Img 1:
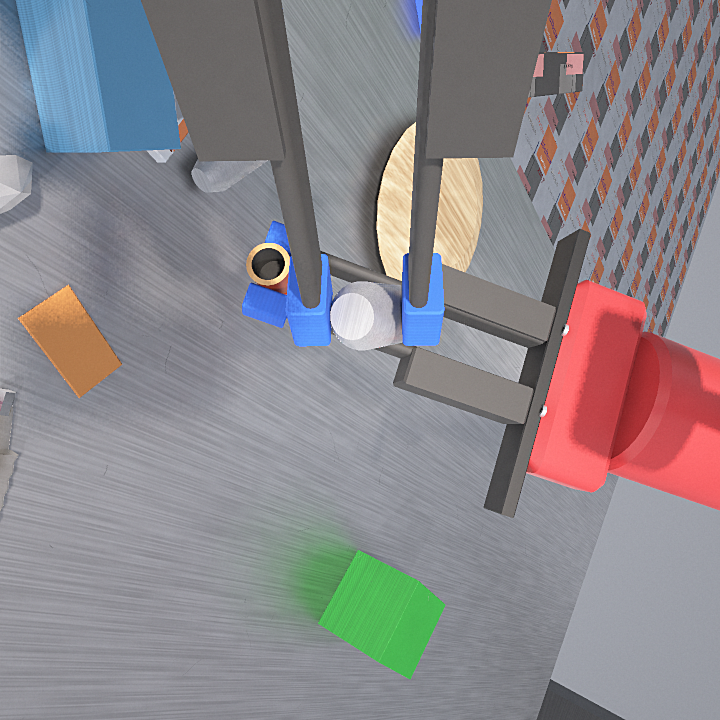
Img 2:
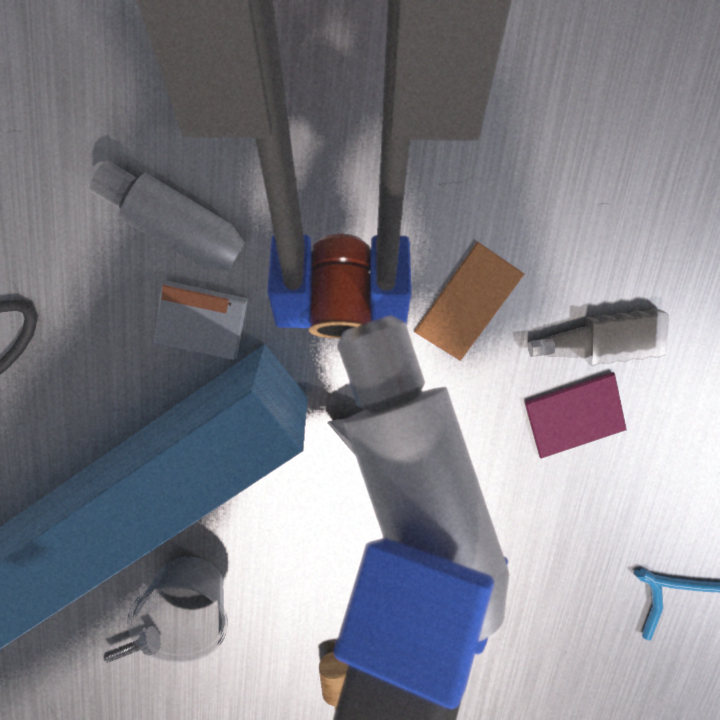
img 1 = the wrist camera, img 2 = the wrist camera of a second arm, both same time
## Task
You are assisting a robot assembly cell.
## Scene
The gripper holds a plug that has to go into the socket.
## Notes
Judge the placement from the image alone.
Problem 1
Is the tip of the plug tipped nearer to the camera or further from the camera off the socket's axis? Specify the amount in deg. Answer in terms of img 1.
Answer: 10° further

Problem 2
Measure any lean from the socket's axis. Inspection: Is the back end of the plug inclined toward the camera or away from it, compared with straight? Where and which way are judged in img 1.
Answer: The back end is inclined 10° toward the camera.

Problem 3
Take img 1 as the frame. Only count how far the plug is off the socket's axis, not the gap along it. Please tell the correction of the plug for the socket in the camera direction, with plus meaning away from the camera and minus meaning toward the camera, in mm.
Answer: +34.7 mm

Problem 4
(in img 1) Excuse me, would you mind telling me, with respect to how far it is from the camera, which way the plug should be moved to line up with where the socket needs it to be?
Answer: Farther from the camera

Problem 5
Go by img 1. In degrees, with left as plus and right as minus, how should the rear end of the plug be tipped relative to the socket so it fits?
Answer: -21°

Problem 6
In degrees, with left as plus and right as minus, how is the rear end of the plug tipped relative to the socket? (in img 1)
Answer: +21°
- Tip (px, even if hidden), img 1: (408, 313)
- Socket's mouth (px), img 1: (268, 263)
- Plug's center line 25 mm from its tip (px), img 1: (385, 314)
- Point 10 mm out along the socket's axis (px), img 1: (262, 254)
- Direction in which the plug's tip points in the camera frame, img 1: [0.32, -0.09, 0.94]
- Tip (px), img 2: (367, 323)
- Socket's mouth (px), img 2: (340, 330)
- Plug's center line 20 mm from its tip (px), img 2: (406, 438)
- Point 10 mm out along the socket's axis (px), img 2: (340, 369)
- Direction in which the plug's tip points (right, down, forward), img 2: [-0.32, -0.95, -0.02]
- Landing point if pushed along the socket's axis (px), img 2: (367, 247)
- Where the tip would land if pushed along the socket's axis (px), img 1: (406, 323)
